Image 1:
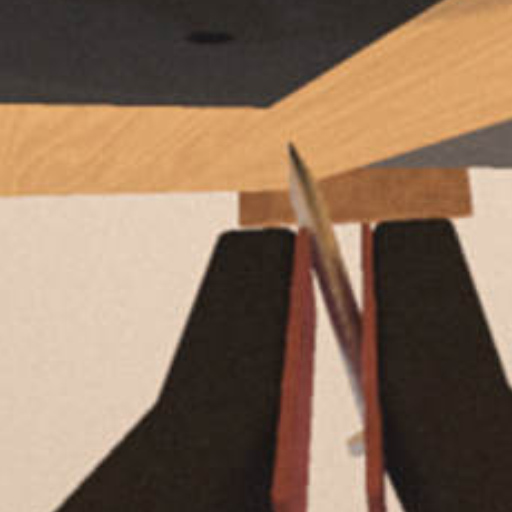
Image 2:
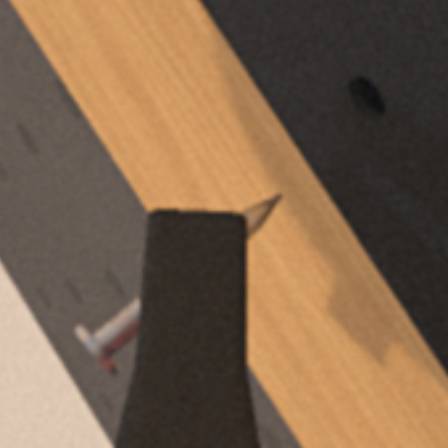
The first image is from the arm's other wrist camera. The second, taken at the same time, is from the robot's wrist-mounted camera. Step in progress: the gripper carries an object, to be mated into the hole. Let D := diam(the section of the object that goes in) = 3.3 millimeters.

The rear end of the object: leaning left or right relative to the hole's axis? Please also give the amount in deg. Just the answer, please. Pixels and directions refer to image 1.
17° right
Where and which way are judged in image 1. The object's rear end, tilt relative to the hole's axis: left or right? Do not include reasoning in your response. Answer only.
right
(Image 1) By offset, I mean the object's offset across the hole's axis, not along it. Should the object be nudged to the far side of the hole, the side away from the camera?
Yes
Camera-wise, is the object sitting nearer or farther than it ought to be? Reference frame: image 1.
nearer
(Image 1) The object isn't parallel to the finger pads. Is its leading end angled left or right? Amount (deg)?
17° left
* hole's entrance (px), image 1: (210, 38)
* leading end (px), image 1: (289, 142)
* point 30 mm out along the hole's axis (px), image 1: (204, 330)
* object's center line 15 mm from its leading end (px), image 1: (335, 285)
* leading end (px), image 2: (280, 195)
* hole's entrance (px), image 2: (366, 98)
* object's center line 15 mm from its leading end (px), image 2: (185, 275)
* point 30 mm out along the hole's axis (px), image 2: (163, 226)
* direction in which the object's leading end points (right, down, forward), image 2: [0.76, -0.63, 0.14]
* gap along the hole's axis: 12.3 mm
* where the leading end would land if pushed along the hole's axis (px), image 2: (354, 147)
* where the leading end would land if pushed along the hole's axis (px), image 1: (286, 32)
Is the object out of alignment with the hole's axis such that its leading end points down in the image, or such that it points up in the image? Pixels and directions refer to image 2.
up
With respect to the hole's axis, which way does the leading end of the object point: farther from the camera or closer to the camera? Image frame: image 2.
closer
